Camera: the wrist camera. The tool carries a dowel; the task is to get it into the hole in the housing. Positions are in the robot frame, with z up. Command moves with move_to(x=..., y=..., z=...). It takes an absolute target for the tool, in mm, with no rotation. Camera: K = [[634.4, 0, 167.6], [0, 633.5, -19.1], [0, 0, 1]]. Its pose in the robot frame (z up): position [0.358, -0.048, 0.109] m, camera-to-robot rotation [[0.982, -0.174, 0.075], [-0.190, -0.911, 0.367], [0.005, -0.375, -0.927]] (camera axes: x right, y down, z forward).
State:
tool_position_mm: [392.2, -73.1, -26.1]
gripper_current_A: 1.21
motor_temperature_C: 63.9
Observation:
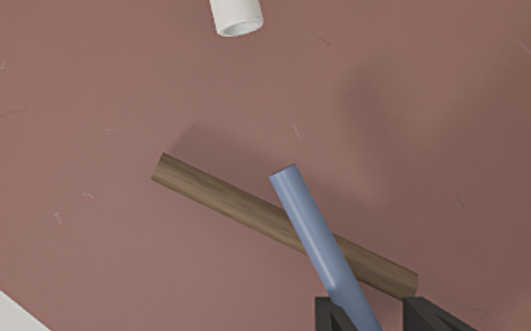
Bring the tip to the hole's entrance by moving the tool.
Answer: move_to(x=391.1, y=-43.6, z=-26.1)
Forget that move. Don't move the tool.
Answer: move_to(x=392.2, y=-73.1, z=-26.1)
